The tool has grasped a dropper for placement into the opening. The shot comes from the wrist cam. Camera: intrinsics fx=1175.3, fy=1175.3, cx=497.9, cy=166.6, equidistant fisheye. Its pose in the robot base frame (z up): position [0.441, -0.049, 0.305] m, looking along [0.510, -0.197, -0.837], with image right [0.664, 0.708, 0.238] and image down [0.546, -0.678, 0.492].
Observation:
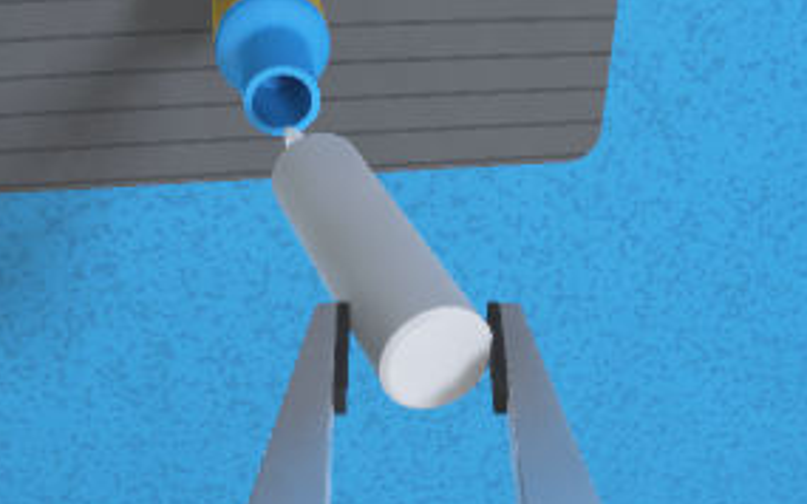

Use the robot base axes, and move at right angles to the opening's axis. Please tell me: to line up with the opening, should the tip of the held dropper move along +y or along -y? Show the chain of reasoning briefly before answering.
Move right ≈ -0.3 mm, along [0.63, 0.77, 0.00]
Move farther from the camera ≈ 3.5 mm, along [0.77, -0.63, 0.00]
y: -0.3 × 0.77 + 3.5 × -0.63 = -2.4 mm
=> -y
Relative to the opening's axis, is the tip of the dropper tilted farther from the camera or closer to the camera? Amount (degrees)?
3° farther
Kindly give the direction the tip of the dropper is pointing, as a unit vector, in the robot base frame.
[-0.08, -0.16, -0.98]
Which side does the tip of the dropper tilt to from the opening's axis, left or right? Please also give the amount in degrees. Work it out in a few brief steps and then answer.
Tip at (288, 131)
50 mm back along its center line: (361, 243)
If it were straight, that would be at (313, 266)
The difference has a component of 50.9 px right
At about 5.79 px/mm, that's 50.9 / 5.79 = 8.8 mm
Its tail end leans asin(8.8 / 50) = 10° that way, so its tip points left
=> 10° left
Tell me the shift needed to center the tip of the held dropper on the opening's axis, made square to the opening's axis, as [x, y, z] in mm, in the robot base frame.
[2.5, -2.5, 0.0]
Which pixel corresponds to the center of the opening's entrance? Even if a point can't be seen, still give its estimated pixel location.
(281, 101)
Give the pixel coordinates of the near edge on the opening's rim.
(277, 74)
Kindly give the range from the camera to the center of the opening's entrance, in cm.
26.6 cm
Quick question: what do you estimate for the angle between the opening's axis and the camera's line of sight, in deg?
27
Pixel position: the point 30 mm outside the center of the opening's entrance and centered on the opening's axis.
(293, 167)
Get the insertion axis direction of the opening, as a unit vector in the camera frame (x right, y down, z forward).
[-0.24, -0.49, 0.84]
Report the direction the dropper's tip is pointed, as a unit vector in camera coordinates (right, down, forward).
[-0.40, -0.41, 0.82]
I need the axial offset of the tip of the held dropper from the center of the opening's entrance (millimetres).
20.8
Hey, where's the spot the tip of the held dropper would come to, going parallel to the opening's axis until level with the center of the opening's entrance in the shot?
(280, 87)
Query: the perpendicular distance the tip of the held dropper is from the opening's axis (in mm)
3.5
